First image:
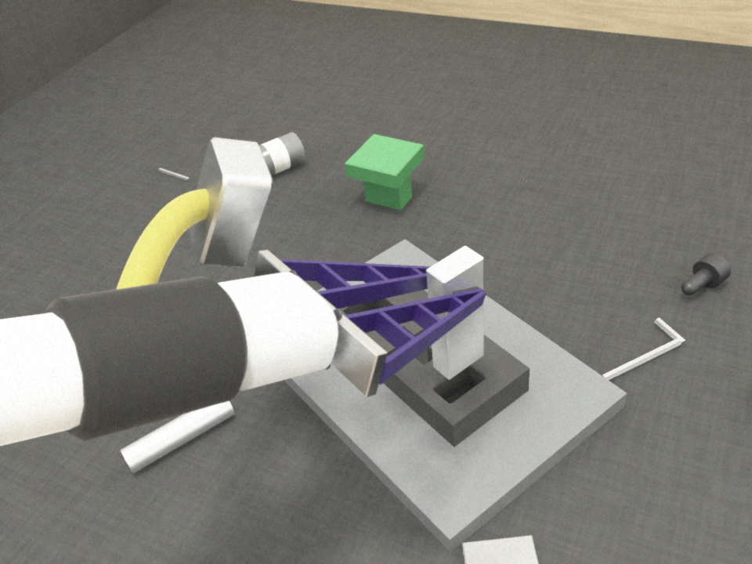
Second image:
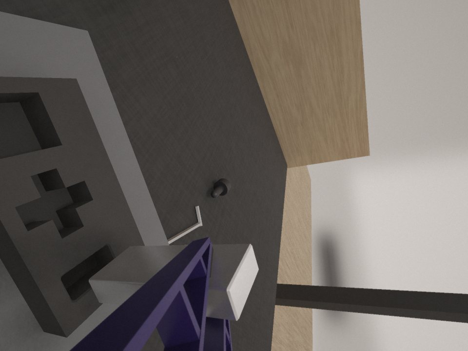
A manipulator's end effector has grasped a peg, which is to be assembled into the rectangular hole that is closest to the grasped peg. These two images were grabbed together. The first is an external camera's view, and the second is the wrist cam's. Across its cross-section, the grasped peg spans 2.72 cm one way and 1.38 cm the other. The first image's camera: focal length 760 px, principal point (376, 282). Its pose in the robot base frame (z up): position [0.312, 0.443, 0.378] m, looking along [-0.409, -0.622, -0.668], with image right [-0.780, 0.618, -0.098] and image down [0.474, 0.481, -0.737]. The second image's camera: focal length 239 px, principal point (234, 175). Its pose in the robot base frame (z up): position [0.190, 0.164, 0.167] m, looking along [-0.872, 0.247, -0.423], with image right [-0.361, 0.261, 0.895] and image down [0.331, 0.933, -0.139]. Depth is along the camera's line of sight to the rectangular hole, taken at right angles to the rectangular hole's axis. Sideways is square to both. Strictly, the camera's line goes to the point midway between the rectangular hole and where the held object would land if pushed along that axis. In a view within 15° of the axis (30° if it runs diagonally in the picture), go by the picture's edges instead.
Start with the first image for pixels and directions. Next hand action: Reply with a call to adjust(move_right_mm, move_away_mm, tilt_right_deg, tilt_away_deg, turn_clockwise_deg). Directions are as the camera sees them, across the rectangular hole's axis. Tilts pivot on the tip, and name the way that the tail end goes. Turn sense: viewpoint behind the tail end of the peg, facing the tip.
adjust(-0.1, 0.1, 0, 0, 0)
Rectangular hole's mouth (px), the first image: (459, 382)
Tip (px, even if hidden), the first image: (458, 361)
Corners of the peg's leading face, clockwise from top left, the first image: (434, 367), (467, 343), (482, 355), (449, 379)
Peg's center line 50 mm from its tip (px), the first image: (456, 297)
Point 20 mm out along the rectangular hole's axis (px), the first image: (458, 359)
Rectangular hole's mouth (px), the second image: (92, 270)
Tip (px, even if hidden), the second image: (115, 272)
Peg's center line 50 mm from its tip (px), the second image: (195, 275)
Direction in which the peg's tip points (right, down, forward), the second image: [-0.90, 0.14, 0.42]
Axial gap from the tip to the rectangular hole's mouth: 18.9 mm
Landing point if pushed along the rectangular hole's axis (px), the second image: (92, 271)
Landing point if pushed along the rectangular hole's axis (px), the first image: (459, 382)
